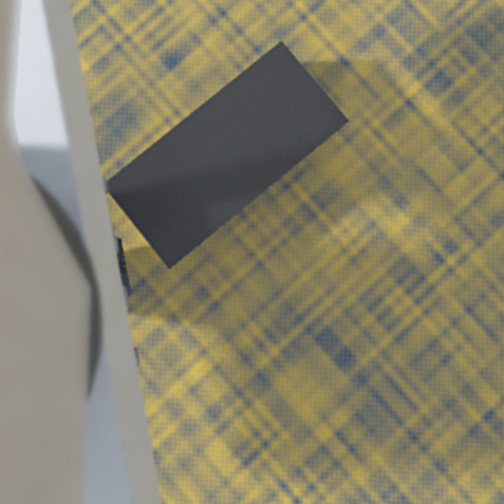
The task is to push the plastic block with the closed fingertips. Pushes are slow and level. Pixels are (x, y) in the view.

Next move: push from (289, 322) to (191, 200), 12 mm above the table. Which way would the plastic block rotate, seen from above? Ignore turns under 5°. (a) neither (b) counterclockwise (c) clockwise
c
